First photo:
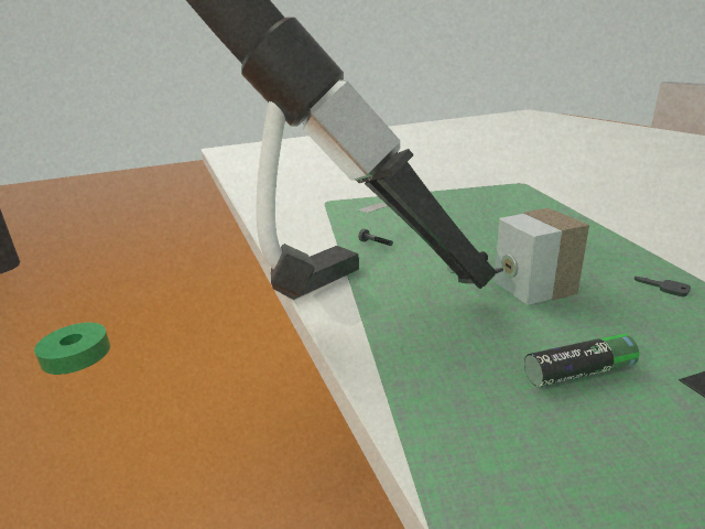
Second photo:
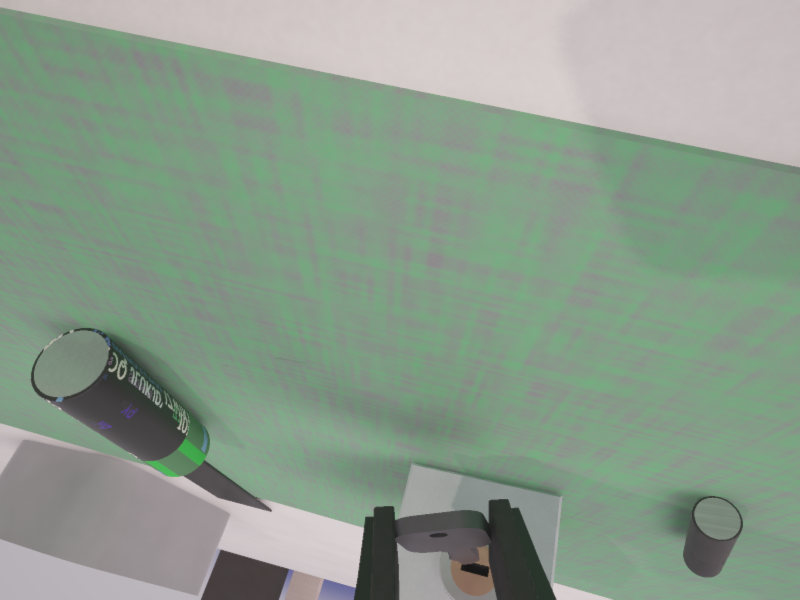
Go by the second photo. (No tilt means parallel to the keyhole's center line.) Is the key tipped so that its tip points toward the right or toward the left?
Its tip points toward the right.
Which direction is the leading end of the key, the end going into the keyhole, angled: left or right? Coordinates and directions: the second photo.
right
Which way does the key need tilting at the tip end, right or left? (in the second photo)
Left
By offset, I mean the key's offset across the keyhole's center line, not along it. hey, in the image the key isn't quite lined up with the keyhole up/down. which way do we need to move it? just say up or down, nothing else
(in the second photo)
down
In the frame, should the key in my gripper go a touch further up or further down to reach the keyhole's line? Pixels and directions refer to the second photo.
down
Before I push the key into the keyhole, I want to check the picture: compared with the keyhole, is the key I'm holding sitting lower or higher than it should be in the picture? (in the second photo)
higher
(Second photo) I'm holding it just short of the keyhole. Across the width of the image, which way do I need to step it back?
To the right.
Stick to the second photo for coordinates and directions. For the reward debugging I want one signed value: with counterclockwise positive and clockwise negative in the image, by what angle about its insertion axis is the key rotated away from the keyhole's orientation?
18°
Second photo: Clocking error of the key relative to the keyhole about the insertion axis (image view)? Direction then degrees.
CCW 18 deg
